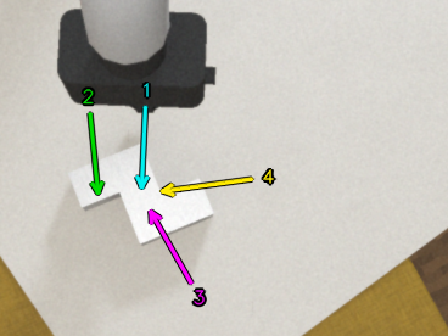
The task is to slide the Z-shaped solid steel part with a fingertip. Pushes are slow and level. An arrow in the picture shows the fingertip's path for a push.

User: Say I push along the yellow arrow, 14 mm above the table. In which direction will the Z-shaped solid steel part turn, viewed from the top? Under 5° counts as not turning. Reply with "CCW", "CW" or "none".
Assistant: none
